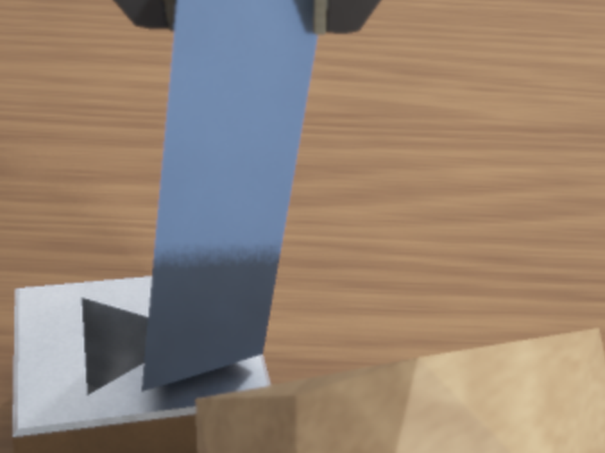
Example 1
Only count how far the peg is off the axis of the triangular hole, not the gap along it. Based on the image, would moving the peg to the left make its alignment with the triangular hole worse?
No

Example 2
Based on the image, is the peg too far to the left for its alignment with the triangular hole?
No

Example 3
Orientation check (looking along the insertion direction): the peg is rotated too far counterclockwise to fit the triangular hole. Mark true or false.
False

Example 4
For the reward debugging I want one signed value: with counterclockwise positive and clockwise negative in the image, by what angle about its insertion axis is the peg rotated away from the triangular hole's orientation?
-14.2°

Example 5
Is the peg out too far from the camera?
No

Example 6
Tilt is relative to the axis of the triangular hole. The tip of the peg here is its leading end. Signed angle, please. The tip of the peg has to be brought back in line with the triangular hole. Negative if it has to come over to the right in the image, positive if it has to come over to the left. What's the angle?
-3.1°
